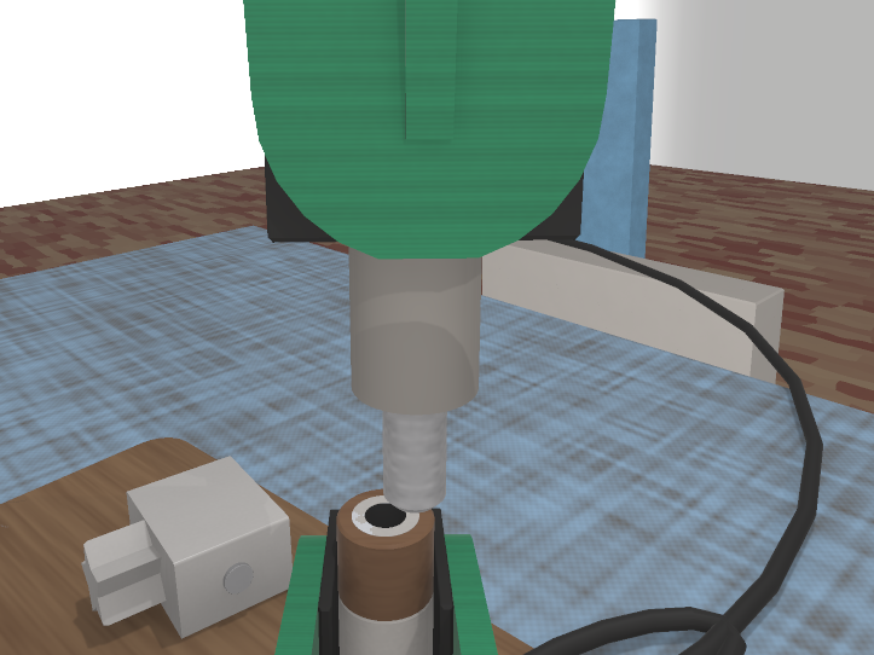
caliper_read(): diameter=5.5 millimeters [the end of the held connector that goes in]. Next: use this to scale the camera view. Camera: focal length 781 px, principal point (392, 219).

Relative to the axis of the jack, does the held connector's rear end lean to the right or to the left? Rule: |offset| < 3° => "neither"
neither
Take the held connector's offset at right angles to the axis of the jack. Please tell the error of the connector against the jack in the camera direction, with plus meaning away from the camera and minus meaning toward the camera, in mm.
-39.6 mm
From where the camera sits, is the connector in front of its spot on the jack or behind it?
in front
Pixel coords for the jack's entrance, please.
(385, 515)
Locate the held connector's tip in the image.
(414, 499)
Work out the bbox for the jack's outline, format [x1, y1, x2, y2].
[364, 503, 406, 528]
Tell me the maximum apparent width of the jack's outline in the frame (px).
41
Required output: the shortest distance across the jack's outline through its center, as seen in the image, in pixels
25
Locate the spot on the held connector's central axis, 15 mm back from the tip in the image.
(414, 340)
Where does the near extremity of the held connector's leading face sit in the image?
(415, 513)
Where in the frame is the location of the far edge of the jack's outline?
(385, 503)
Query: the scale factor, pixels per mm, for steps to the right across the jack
6.9
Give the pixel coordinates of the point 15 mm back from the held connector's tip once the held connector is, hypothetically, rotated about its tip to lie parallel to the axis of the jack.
(415, 340)
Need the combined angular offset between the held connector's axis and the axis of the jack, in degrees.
0.1
